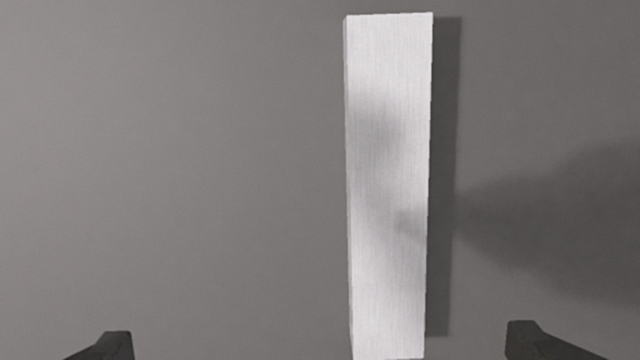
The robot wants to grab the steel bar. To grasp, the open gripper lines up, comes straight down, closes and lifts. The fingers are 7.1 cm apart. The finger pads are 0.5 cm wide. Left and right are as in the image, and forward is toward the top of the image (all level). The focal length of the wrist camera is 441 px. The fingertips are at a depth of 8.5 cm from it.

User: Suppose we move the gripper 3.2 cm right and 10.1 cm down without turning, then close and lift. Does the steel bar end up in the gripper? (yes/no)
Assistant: yes

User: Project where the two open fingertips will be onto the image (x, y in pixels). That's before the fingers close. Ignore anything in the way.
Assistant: (307, 194) and (479, 190)
